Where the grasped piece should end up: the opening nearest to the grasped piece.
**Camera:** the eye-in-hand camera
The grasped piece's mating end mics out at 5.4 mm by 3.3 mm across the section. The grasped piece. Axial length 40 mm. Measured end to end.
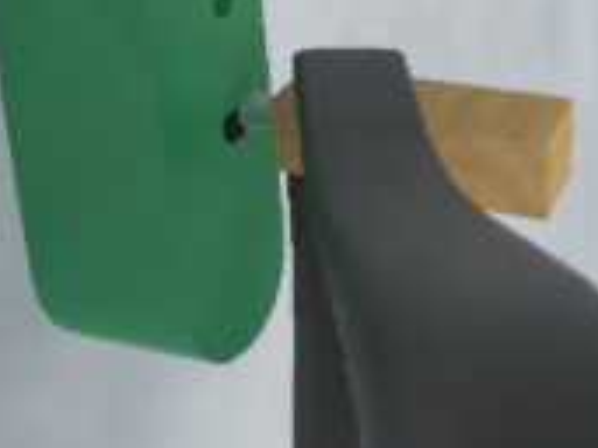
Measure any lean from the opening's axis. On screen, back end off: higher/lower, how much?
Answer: Lower, 7°

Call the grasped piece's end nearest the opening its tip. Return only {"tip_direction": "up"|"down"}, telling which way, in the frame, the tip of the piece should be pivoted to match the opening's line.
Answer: {"tip_direction": "down"}

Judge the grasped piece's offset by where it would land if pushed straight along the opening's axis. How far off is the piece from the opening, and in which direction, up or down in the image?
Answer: 2 mm up

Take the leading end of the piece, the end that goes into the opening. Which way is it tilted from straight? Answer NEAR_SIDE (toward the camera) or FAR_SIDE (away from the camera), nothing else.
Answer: FAR_SIDE

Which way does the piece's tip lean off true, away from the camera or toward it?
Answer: Away
